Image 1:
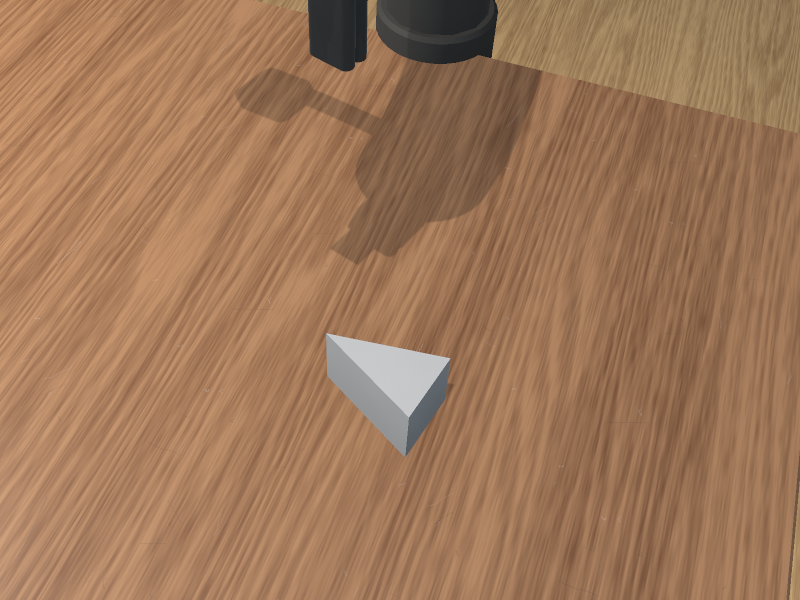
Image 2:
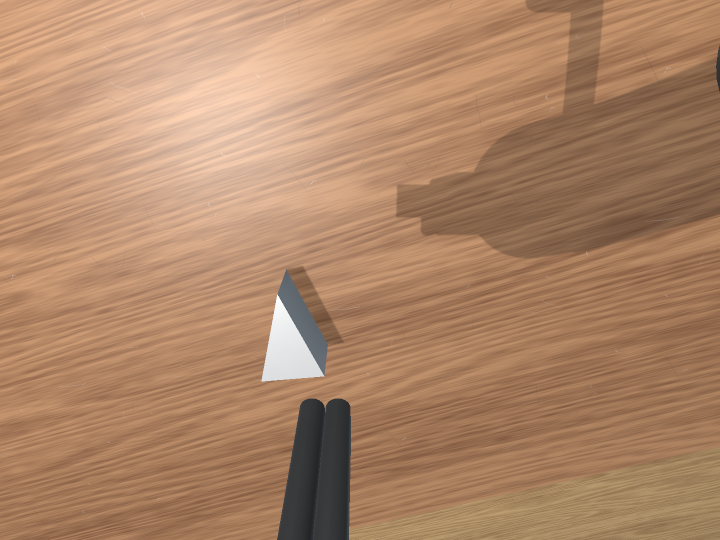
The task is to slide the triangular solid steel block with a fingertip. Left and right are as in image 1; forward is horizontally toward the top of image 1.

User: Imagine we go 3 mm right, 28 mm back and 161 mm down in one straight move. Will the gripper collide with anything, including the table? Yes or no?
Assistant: No
